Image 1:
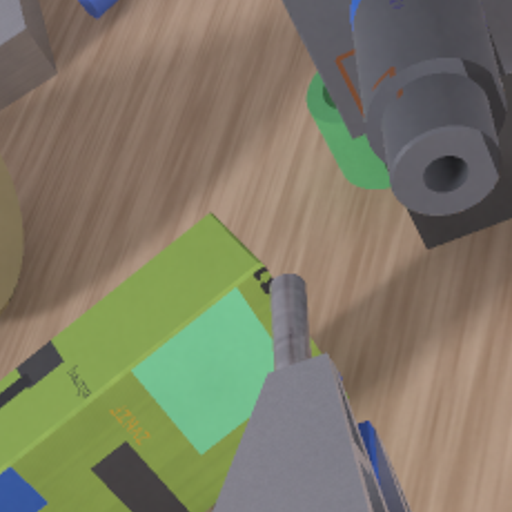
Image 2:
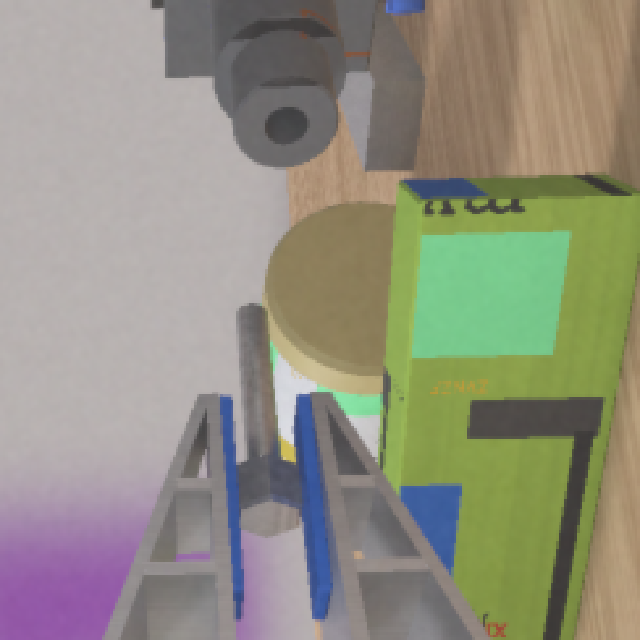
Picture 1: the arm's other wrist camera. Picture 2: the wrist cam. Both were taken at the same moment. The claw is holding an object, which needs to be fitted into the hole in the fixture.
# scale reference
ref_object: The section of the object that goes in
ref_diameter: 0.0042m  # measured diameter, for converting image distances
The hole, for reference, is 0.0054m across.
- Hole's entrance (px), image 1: [446, 174]
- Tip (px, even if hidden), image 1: [287, 283]
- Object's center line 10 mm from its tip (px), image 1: [291, 347]
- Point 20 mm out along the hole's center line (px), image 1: [468, 293]
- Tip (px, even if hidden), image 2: [251, 312]
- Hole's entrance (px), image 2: [286, 125]
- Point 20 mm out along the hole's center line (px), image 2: [299, 231]
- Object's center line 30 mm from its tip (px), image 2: [266, 496]
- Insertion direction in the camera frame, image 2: [0.01, -0.80, 0.60]
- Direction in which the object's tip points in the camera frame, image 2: [0.01, -0.80, 0.60]
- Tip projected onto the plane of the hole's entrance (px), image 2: [245, 247]
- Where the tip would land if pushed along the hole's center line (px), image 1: [282, 210]

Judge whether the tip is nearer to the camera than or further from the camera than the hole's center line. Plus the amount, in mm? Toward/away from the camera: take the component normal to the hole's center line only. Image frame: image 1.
Further, 1 mm

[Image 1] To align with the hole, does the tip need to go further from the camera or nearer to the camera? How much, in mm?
Nearer, 1 mm
